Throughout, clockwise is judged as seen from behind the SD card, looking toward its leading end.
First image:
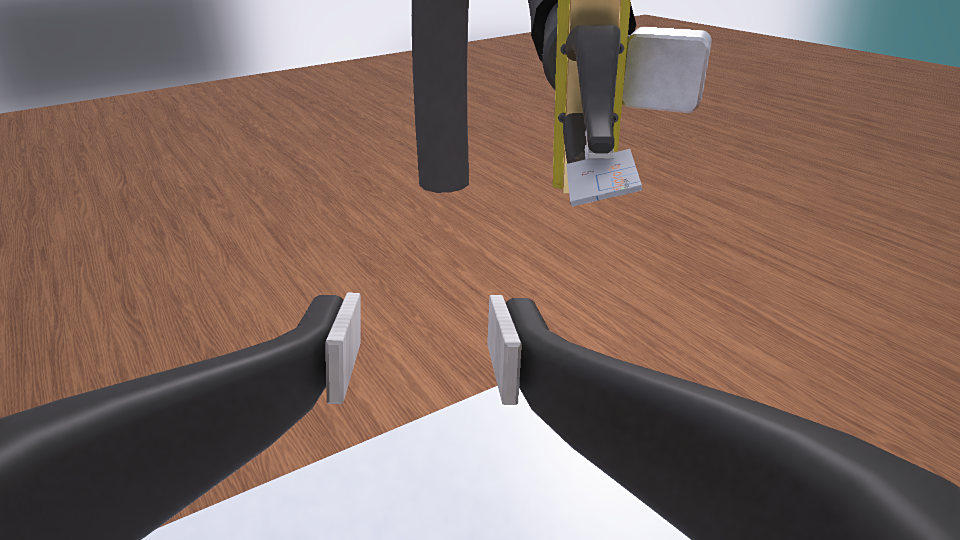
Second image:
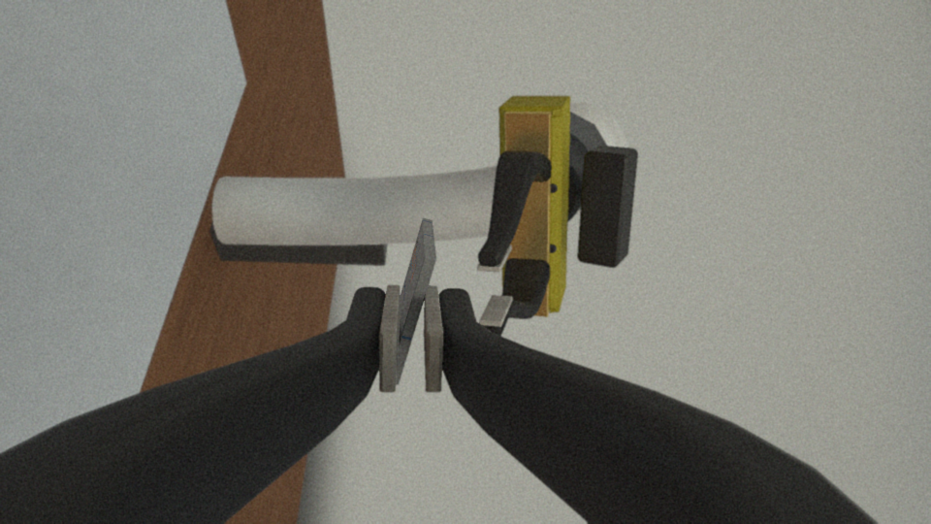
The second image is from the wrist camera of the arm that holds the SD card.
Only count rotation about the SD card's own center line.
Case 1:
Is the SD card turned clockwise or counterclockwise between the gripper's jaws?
Clockwise
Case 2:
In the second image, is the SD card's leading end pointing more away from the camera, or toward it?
Away
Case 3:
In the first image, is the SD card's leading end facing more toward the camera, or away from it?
Toward
